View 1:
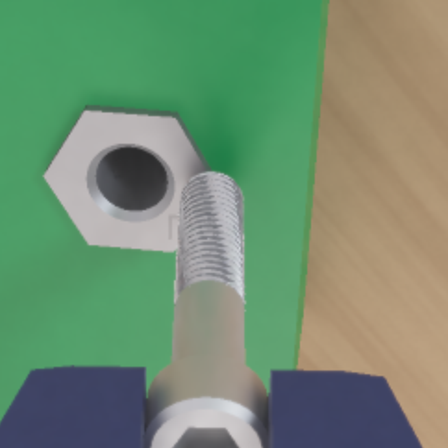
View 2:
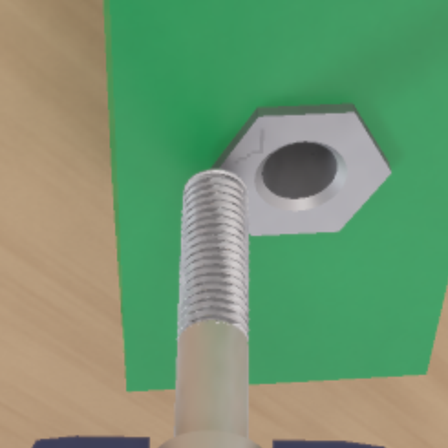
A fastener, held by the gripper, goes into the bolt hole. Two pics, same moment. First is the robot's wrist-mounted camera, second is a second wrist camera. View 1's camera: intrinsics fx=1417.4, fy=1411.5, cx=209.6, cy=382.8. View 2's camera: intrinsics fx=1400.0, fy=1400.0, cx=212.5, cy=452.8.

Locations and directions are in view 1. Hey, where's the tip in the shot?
[211, 197]

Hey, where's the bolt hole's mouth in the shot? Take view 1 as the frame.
[130, 183]

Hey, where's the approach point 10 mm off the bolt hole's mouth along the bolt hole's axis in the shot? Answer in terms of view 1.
[112, 238]

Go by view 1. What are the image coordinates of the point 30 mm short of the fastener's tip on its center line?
[207, 399]

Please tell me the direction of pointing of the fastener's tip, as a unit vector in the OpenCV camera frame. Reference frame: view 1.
[0.01, -0.62, 0.79]

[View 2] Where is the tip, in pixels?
[216, 192]

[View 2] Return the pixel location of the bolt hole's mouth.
[300, 176]

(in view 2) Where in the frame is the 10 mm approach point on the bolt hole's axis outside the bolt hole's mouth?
[315, 257]

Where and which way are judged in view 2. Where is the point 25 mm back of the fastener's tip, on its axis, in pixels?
[211, 411]

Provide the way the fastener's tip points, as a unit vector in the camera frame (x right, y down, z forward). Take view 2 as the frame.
[0.02, -0.81, 0.59]

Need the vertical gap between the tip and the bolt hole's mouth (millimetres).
1.4 mm

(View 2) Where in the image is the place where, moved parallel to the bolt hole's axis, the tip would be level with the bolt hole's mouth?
[214, 181]

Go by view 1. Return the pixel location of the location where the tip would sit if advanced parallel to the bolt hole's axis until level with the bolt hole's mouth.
[213, 190]

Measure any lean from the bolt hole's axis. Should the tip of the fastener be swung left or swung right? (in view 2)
It should be swung left.

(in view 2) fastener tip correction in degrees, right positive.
-6

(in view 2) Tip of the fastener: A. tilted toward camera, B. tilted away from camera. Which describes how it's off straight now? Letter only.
B

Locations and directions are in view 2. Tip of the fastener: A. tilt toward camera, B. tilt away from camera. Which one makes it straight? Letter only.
A

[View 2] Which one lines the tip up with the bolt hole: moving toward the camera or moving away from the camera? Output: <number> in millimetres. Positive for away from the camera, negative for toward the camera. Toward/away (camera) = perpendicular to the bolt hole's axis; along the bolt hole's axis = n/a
1.3

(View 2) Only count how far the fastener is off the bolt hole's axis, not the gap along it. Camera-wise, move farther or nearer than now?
Farther

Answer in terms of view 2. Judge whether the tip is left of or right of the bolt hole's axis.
Left

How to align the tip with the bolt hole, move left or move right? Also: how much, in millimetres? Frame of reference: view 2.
Right, 7.7 mm
